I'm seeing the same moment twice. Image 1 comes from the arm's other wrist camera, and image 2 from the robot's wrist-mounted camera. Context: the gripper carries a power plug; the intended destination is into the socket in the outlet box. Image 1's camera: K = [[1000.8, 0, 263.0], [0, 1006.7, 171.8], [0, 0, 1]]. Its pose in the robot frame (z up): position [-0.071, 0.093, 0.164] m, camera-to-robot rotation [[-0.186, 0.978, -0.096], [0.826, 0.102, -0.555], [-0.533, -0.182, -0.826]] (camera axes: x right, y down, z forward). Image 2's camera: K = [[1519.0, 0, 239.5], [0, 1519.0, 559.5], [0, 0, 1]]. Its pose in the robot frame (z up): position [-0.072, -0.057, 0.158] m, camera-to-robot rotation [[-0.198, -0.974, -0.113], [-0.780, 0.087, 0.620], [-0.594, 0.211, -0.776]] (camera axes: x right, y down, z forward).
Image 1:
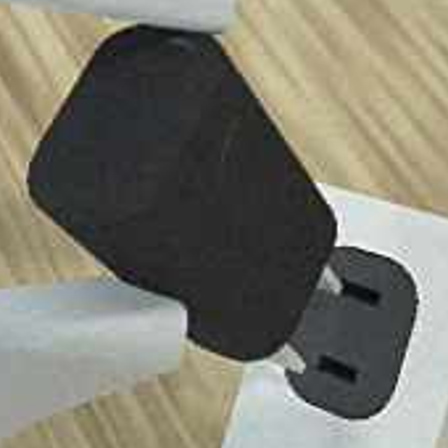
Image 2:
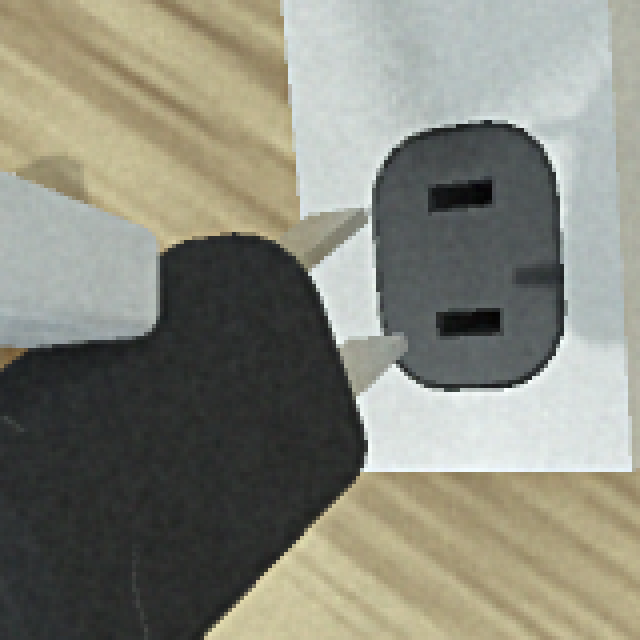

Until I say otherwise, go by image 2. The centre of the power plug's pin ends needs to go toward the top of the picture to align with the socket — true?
yes
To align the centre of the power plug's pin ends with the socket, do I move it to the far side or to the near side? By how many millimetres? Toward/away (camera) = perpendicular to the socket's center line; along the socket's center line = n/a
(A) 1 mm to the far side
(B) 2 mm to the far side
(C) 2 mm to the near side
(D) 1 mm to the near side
C
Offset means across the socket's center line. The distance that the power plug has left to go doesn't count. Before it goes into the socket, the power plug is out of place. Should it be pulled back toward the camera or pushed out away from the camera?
Pulled back
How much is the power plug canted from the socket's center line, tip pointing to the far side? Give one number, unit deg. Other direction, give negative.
-2
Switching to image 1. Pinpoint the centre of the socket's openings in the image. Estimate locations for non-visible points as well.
[348, 331]
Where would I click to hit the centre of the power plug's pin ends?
[305, 323]
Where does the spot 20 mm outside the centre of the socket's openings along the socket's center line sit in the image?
[284, 323]
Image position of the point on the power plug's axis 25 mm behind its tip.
[237, 246]
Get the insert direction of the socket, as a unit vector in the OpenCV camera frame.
[0.53, 0.18, 0.83]
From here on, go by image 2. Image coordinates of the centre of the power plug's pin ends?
[360, 280]
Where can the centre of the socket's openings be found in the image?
[464, 259]
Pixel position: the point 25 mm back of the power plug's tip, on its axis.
[213, 408]
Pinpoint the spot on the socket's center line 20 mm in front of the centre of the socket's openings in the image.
[359, 272]
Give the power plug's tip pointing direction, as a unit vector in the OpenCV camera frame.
[0.54, -0.54, 0.64]
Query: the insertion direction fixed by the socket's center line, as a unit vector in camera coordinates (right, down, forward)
[0.59, -0.21, 0.78]
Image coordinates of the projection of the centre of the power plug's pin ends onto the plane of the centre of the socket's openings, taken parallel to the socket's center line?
[450, 268]
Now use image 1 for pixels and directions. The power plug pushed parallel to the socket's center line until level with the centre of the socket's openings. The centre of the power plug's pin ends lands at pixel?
[358, 329]
